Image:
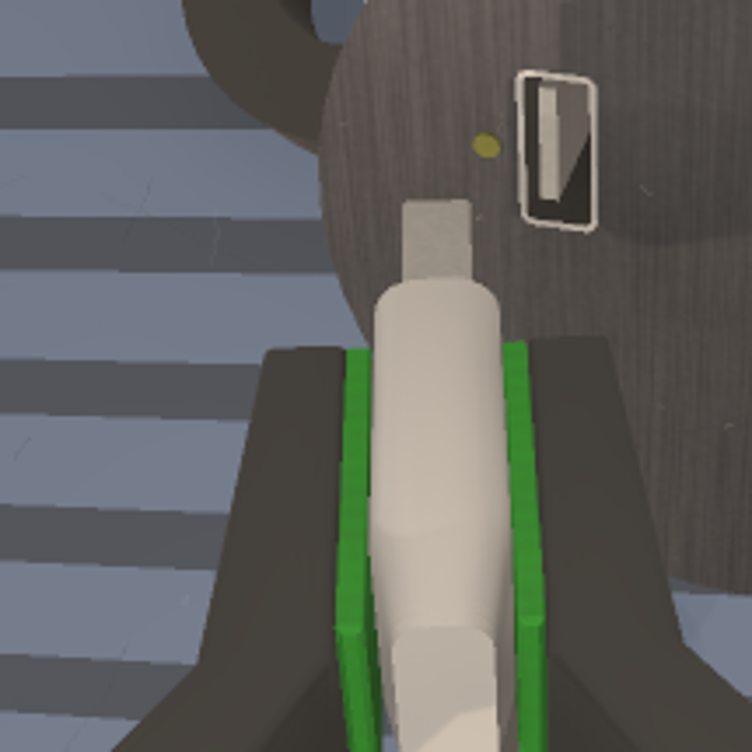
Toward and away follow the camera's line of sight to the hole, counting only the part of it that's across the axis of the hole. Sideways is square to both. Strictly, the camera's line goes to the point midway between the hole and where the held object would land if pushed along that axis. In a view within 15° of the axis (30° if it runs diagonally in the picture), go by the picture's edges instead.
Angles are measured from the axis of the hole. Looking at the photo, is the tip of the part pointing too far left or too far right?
It's pointing too far left.
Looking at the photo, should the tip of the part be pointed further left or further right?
It should be pointed further right.
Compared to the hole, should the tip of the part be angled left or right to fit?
Right.
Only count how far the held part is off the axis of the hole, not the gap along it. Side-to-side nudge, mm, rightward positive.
4 mm
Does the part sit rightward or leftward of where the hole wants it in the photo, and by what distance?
Leftward, 4 mm
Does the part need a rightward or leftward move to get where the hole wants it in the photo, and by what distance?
Rightward, 4 mm
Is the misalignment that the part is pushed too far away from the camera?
Yes
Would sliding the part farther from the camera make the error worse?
Yes
